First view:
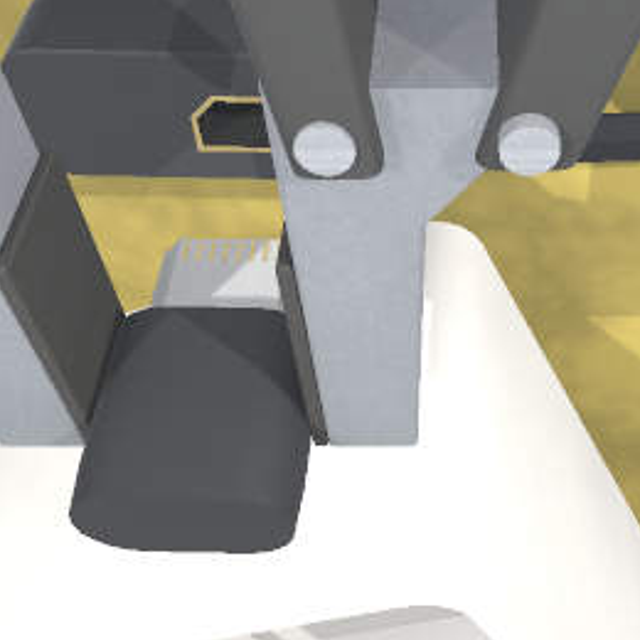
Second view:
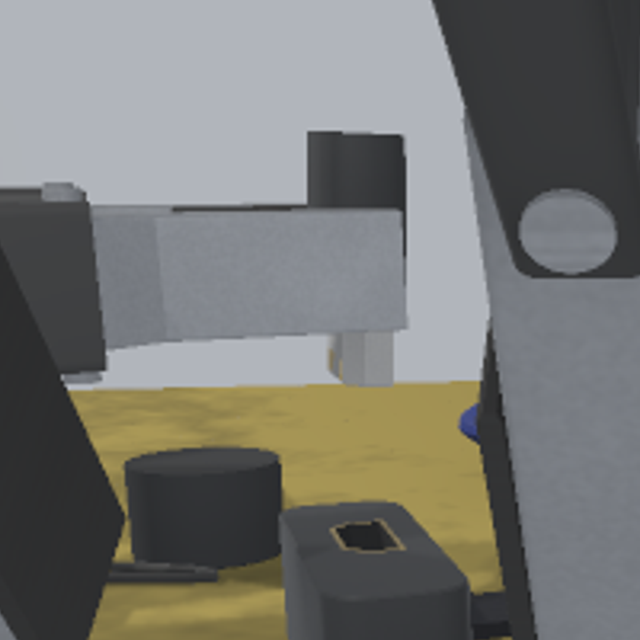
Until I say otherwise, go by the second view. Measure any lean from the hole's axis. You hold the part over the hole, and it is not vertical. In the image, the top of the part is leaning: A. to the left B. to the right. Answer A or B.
B

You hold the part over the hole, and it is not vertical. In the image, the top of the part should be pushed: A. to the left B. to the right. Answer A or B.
A
